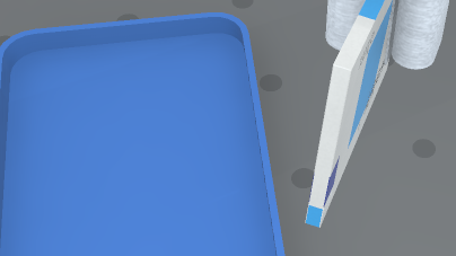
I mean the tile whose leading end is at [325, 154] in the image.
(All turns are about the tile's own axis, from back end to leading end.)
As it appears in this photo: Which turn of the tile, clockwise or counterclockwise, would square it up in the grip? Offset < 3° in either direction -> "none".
Counterclockwise
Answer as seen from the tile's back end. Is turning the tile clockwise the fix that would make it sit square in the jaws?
Yes
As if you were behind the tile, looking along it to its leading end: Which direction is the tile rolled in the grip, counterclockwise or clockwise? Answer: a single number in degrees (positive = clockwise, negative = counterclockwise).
-4
